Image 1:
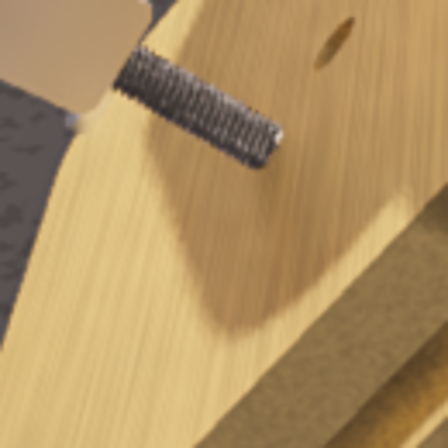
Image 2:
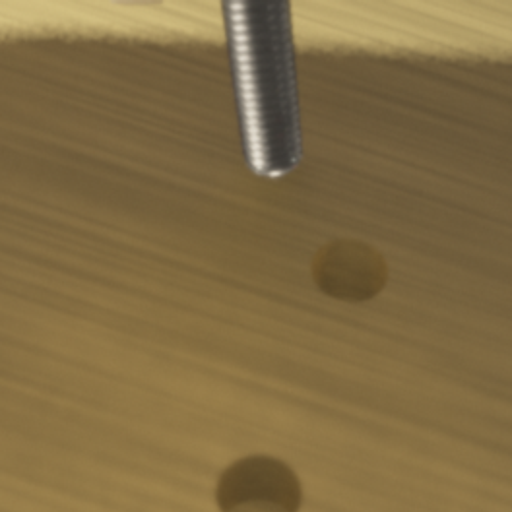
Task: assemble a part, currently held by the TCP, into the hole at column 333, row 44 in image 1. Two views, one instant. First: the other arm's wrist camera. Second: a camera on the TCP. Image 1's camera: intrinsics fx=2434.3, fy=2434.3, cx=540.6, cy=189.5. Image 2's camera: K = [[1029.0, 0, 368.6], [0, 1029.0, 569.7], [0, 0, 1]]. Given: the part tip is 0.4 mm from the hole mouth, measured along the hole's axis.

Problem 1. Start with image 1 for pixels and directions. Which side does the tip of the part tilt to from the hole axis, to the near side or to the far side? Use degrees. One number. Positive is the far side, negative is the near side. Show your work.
If it were straight, the part would be seen about 76° from end-on
It's seen about 71° from end-on
Its rear end leans 76 - 71 = 5° to the near side, so its tip points to the far side
Answer: 5
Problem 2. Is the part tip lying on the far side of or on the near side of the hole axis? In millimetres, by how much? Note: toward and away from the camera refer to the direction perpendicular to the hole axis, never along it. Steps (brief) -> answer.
Image 1: tip at (268, 148), hole at (333, 44)
Image 2: tip at (273, 156), hole at (349, 269)
Let g be the gap along the axis, d the offset away from image 1's camera, and s the offset downward in image 1
s ≈ 9.0 mm
In image 1 it looks -0.6 mm out along the axis: 0.97 g + 0.23 d - 0.01 s = -0.6
In image 2 it looks -6.0 mm across the axis (right is positive): 0.97 d - 0.23 s = -6.0
Solving: g = 0.4 mm, d = -4.1 mm
Answer: Near side, 4.1 mm
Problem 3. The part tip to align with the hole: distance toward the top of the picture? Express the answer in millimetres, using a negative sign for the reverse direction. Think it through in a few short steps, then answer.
Tip at (268, 148), hole at (333, 44)
Gap along the axis ≈ 0.4 mm
Pushed straight in, it lands at (272, 151)
Its miss has a component of 122.5 px toward the bottom of the picture
Scale that way ≈ 13.59 px/mm
Offset = 122.5 / 13.59 = 9.0 mm
Answer: 9.0
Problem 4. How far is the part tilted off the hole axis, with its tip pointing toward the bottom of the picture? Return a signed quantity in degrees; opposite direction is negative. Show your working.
Tip at (268, 148)
10 mm back along its center line: (152, 81)
If it were straight, that would be at (156, 69)
The difference has a component of 11.8 px toward the bottom of the picture
At about 14.07 px/mm, that's 11.8 / 14.07 = 0.8 mm
Its rear end leans asin(0.8 / 10) = 5° that way, so its tip points toward the top of the picture
Answer: -5
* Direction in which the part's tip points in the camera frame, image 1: [0.77, 0.47, 0.43]
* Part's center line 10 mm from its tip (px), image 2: (257, 16)
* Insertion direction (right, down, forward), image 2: [-0.10, 0.37, 0.92]
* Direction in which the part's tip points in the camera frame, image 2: [0.01, 0.44, 0.90]
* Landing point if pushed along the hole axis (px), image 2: (273, 160)
